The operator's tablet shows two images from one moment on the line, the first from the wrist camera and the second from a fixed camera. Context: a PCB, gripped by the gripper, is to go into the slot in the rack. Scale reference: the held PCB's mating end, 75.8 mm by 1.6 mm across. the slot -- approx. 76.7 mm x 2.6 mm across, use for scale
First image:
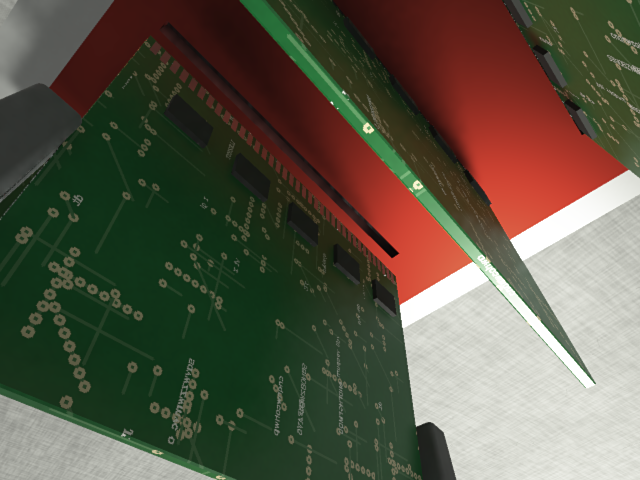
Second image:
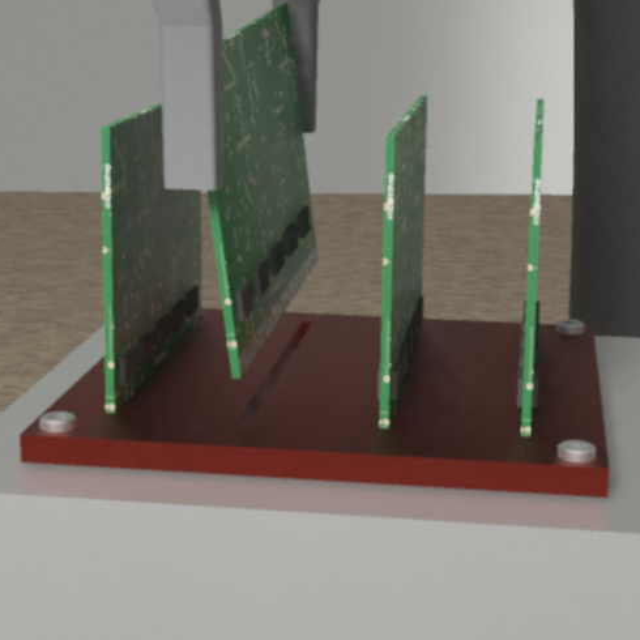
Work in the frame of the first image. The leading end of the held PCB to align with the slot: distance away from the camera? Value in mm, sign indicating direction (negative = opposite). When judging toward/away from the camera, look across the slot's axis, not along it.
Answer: 0.0

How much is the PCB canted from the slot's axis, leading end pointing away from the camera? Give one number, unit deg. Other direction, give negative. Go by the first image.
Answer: -8

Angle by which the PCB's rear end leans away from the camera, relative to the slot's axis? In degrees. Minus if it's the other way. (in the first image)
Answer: +8

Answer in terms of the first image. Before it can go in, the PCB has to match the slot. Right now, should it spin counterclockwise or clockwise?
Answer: counterclockwise

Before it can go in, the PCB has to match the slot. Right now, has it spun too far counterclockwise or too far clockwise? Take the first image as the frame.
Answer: clockwise

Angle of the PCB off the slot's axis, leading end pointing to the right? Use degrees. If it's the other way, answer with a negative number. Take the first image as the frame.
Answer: +1
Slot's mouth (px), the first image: (297, 158)
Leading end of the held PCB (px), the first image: (295, 181)
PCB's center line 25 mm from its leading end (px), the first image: (286, 269)
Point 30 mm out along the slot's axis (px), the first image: (291, 232)
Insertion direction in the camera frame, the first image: [0.01, -0.58, 0.81]
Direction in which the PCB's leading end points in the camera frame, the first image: [0.03, -0.69, 0.72]
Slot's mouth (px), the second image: (279, 365)
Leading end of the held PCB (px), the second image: (280, 313)
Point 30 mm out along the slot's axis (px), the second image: (280, 226)
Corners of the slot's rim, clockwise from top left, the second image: (301, 322), (312, 322), (252, 419), (239, 418)
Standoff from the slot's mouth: 11.3 mm
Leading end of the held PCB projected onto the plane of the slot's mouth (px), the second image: (279, 365)
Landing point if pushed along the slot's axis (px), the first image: (297, 158)
